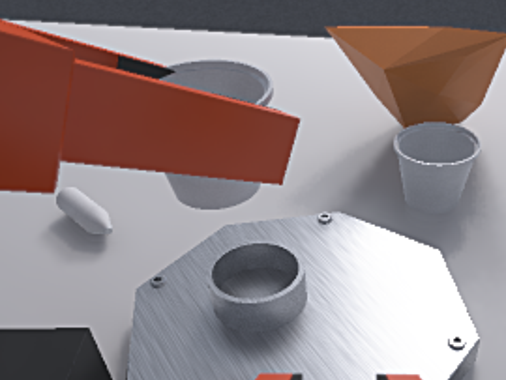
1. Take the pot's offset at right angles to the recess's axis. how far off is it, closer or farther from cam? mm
closer, 8.2 mm
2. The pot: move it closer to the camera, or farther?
Farther
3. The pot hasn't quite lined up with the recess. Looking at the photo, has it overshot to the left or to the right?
It has overshot to the left.
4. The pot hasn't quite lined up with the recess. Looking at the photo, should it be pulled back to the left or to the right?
It should be pulled back to the right.
